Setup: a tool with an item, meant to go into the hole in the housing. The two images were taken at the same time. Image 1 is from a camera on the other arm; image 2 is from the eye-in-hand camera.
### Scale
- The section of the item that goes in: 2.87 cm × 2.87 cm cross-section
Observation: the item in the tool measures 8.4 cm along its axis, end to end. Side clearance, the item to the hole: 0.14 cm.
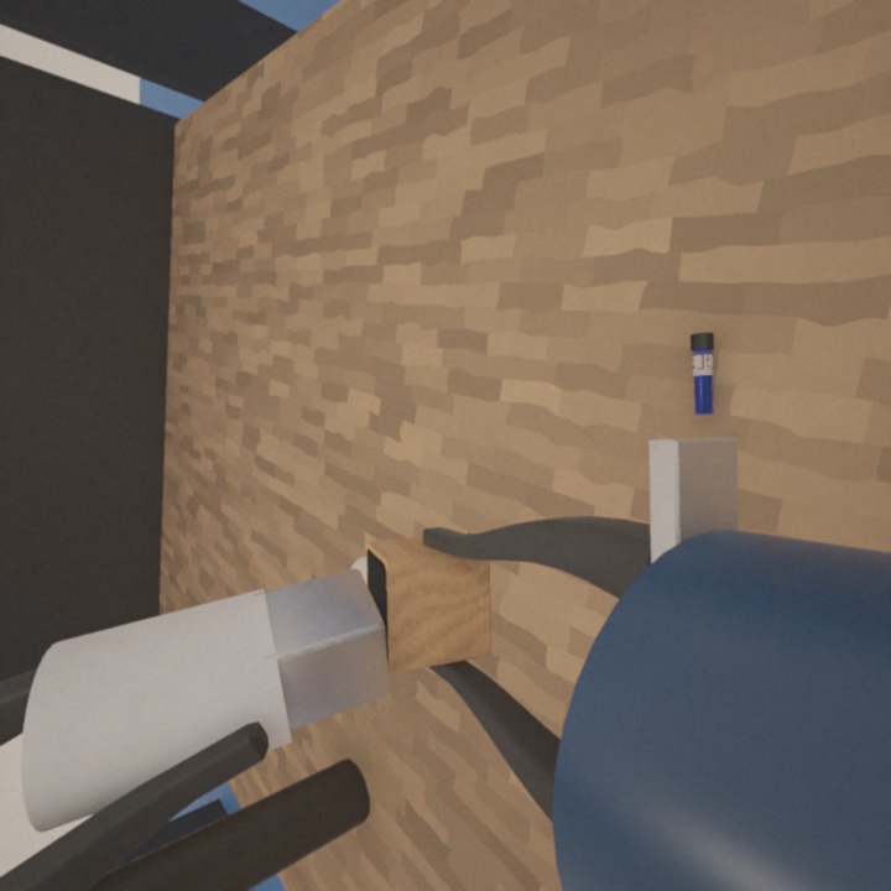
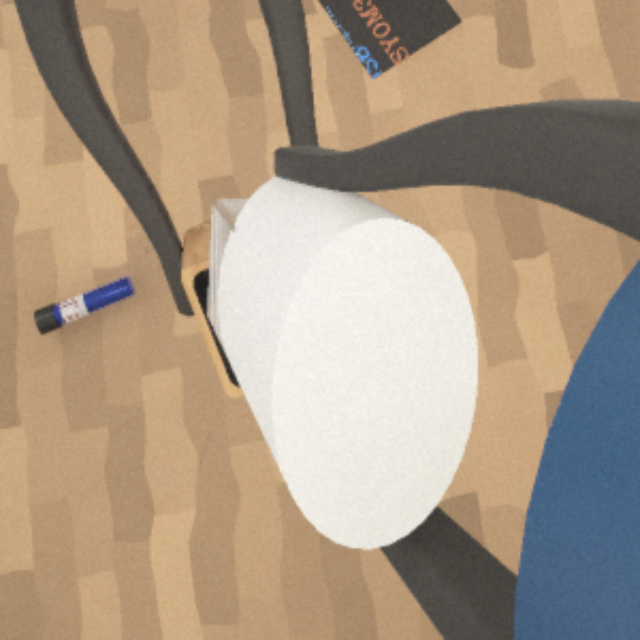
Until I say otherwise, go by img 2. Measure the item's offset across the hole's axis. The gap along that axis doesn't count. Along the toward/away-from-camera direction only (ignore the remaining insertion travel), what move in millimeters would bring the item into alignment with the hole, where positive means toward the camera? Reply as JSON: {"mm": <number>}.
{"mm": -14.4}
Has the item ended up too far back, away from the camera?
No
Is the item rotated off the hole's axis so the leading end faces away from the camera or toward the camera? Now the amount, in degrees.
3° away
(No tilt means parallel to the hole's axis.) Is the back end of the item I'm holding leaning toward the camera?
Yes.
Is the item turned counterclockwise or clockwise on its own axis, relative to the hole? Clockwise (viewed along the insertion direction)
Clockwise
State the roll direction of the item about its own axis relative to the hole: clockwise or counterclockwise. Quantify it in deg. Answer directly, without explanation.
23° clockwise
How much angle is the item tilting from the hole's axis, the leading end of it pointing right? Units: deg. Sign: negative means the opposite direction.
-8
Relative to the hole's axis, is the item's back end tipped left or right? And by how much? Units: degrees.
8° right
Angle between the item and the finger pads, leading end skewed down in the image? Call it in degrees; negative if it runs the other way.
0
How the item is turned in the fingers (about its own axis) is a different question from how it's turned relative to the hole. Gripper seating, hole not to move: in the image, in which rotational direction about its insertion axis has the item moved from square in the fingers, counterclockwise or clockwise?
Clockwise
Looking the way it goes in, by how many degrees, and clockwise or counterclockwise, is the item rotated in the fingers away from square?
It's rotated 6° clockwise away from square.
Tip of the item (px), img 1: [373, 629]
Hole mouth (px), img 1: [376, 602]
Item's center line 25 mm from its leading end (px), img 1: [291, 654]
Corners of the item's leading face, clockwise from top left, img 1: [359, 567], [384, 625], [389, 694], [364, 632]
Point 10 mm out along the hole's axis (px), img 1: [346, 605]
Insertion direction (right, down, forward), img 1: [0.94, -0.02, 0.33]
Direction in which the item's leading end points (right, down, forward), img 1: [0.92, -0.17, 0.36]
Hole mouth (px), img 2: [272, 309]
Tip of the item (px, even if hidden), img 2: [268, 257]
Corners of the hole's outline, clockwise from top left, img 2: [188, 276], [310, 227], [352, 342], [234, 391]
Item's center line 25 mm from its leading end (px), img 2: [292, 284]
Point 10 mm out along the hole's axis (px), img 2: [275, 325]
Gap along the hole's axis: 4.0 mm
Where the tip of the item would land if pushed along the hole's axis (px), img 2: [267, 252]
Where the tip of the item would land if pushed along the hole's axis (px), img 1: [386, 627]
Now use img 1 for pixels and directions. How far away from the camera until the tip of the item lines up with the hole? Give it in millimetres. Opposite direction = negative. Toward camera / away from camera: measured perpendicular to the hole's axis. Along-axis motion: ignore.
12.0
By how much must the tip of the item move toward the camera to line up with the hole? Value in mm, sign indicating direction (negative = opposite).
-12.0
